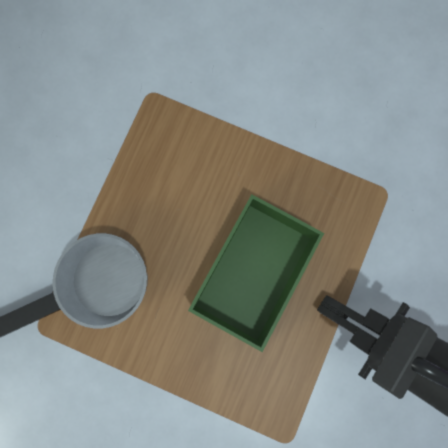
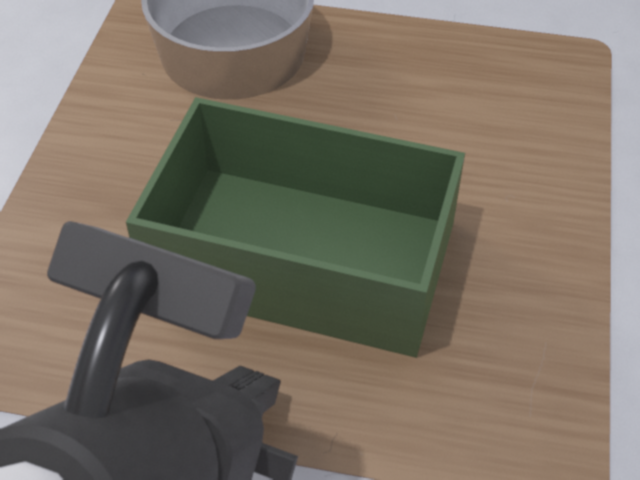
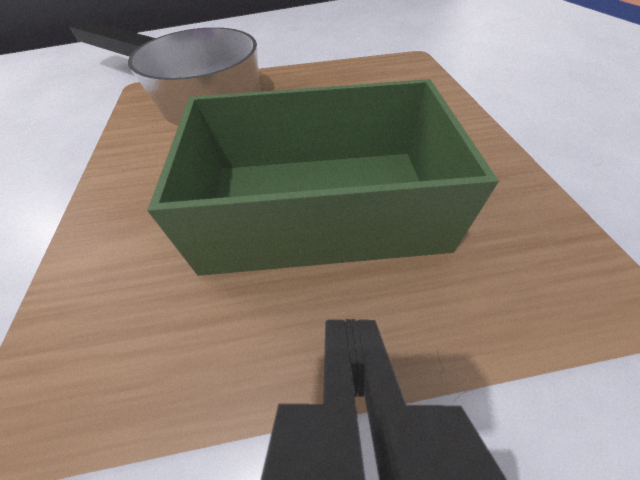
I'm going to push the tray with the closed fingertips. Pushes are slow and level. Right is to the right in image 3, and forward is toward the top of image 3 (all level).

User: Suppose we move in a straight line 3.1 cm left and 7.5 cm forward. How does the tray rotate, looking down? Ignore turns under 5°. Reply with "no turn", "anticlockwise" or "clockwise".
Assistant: clockwise

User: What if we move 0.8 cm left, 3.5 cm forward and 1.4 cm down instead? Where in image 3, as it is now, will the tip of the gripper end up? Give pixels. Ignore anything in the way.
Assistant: [331, 280]

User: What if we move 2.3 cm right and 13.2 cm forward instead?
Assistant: [370, 154]

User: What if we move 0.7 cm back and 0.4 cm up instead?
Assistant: [351, 345]
